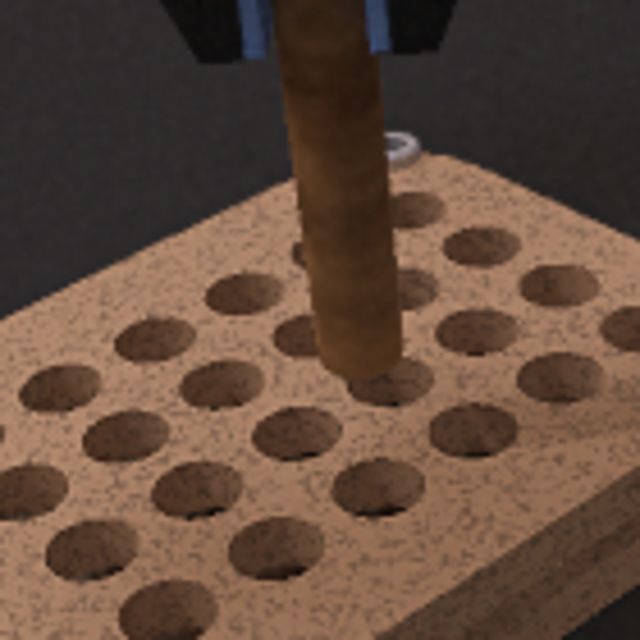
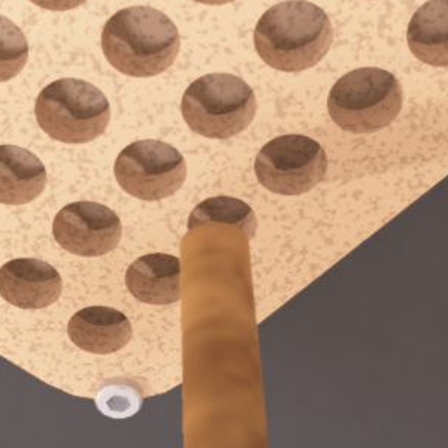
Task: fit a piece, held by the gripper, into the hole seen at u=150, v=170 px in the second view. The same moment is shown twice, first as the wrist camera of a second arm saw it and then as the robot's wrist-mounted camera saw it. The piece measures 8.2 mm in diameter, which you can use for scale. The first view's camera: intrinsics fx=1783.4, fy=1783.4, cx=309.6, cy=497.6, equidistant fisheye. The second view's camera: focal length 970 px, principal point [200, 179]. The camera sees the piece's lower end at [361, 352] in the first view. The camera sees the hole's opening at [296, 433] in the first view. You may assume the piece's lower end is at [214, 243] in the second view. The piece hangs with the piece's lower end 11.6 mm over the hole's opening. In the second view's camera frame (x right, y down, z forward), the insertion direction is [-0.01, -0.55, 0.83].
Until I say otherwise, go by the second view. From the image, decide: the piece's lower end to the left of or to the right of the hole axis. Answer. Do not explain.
Right
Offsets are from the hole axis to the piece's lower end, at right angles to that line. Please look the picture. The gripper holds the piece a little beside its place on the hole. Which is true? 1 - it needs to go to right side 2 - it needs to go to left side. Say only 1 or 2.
2
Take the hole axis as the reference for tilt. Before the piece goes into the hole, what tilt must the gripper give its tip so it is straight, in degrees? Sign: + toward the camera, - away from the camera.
-10°
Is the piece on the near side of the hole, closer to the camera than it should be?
No
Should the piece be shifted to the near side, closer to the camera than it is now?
Yes
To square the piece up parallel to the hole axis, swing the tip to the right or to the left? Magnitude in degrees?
Right, 1°
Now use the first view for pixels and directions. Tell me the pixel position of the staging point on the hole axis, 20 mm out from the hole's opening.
[274, 262]
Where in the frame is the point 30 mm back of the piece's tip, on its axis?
[332, 93]
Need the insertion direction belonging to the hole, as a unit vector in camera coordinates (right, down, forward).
[0.10, 0.78, 0.62]
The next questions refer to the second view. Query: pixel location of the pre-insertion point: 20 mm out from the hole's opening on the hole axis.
[144, 271]
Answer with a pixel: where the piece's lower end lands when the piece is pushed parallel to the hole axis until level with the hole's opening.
[212, 188]
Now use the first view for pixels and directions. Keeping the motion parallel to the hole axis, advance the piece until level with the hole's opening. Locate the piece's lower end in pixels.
[370, 450]
